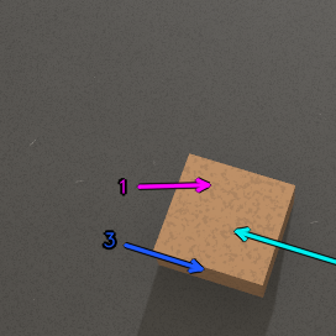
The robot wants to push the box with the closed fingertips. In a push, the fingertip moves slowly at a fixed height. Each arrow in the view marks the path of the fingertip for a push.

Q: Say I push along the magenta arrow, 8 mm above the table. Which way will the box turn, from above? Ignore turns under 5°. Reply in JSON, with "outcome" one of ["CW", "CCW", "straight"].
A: {"outcome": "CW"}
